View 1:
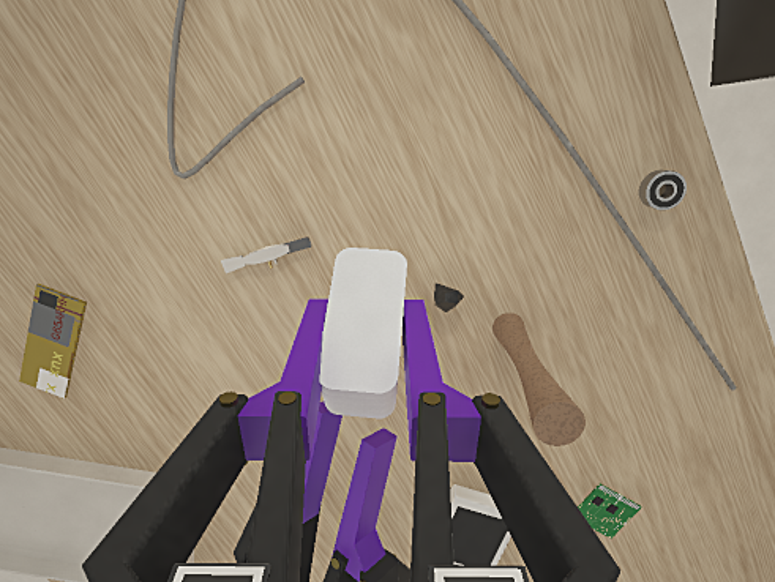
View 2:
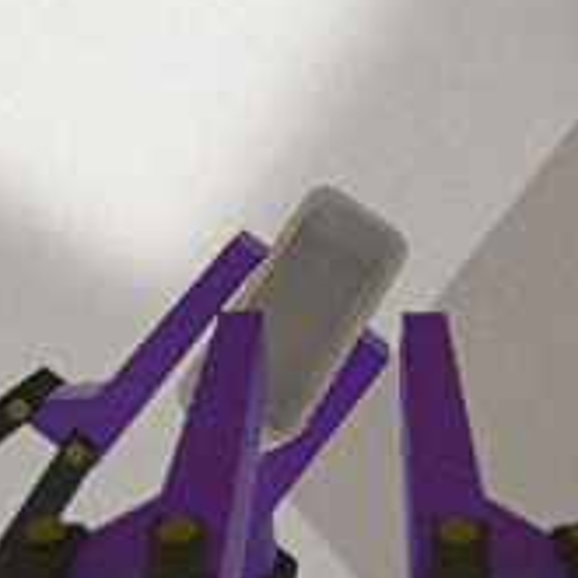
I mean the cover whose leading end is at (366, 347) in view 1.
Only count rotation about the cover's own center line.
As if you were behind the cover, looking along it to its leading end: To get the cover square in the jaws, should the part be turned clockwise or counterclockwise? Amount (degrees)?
5.1° counterclockwise
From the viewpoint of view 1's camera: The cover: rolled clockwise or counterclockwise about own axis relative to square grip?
Clockwise
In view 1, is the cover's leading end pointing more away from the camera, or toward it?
Away
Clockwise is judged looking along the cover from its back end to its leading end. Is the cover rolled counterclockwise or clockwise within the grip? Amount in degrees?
5.1° clockwise
